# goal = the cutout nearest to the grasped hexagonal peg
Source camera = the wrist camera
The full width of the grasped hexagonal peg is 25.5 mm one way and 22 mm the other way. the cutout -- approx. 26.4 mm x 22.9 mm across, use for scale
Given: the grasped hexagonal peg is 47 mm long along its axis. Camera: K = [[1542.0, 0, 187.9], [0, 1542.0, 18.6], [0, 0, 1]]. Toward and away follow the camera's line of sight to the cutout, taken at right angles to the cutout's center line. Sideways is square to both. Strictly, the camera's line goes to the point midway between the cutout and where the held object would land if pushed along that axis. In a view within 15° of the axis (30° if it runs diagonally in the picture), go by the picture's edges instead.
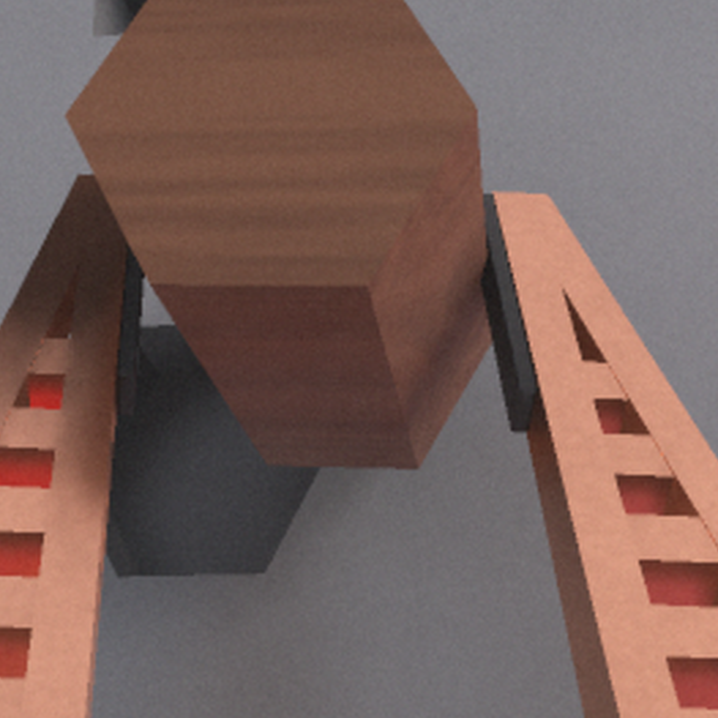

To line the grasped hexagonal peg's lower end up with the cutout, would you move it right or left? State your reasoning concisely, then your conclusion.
Leading end at [344, 339], cutout at [191, 444]
Gap along the axis ≈ 8.7 mm
Pushed straight in, it lands at [354, 367]
Its miss has a component of 179.9 px right
Scale that way ≈ 10.87 px/mm
Offset = 179.9 / 10.87 = 16.6 mm
Final answer: left
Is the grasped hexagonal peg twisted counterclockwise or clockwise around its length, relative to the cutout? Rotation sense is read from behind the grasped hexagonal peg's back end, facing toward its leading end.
clockwise
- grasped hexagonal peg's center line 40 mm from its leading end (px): [281, 158]
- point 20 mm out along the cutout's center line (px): [145, 386]
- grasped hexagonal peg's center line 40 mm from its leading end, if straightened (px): [281, 158]
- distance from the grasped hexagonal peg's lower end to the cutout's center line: 16.6 mm
